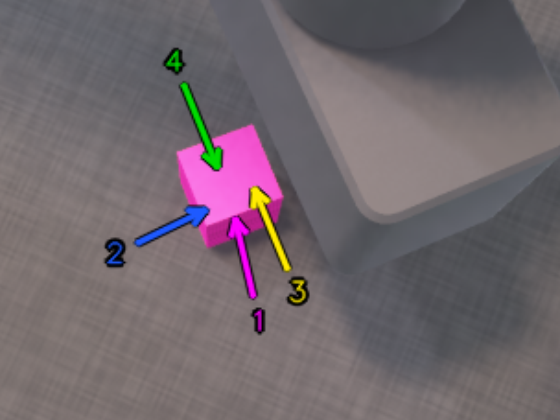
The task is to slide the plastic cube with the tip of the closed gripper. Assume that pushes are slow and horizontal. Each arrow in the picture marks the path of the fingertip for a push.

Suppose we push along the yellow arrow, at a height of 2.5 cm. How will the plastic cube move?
It slides, and turns counterclockwise by about 20° (seen from above).
